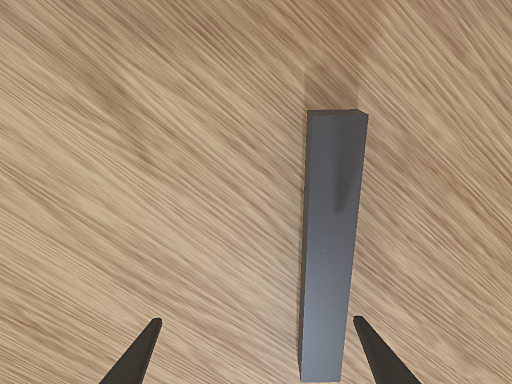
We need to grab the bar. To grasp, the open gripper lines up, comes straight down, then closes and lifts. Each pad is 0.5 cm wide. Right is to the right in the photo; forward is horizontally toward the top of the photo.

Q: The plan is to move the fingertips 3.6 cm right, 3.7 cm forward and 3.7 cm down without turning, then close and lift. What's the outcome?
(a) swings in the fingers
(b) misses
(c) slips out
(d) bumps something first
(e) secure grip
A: e

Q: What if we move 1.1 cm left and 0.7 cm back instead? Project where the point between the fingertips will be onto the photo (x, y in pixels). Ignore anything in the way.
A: (231, 333)

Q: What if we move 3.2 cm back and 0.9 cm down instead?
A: (257, 362)

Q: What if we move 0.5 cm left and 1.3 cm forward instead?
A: (244, 293)
